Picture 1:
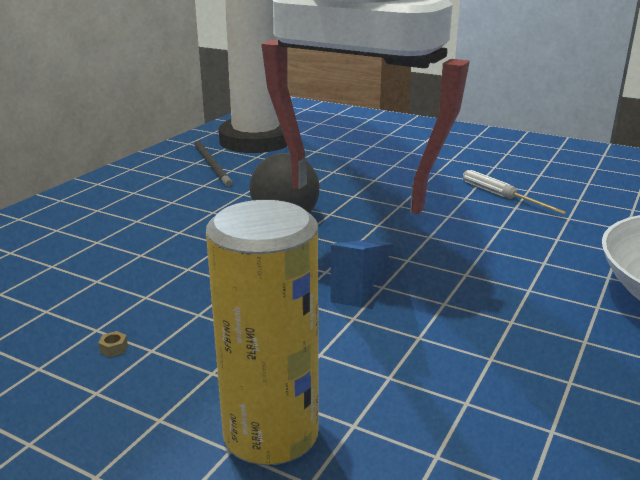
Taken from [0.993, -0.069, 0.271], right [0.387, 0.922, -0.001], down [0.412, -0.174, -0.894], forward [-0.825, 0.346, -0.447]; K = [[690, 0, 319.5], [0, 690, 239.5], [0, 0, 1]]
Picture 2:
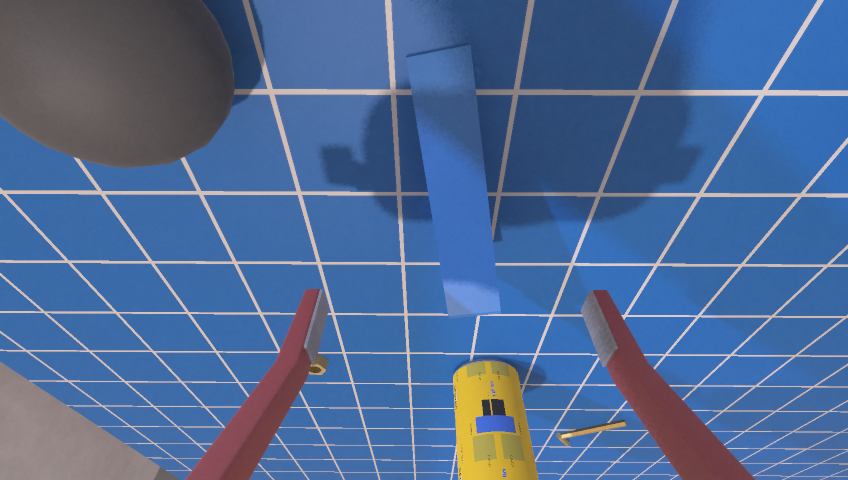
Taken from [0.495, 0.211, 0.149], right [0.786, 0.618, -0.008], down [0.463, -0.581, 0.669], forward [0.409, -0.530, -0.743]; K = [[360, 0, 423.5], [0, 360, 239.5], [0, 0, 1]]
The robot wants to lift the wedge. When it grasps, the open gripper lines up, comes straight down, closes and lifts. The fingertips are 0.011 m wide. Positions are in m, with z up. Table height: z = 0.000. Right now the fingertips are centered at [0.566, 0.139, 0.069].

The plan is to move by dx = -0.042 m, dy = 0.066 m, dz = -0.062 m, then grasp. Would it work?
No.

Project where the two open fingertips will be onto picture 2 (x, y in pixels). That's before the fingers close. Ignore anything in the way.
[344, 6] and [617, 6]

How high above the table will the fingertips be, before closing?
0.007 m
